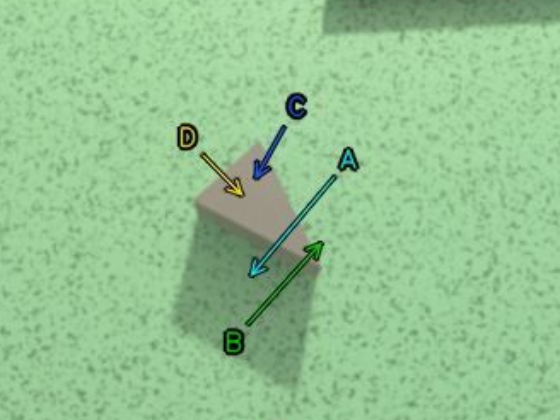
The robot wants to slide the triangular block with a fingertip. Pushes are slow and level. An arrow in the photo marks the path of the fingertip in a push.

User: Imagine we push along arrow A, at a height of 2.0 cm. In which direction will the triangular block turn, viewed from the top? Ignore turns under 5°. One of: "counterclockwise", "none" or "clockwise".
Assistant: clockwise
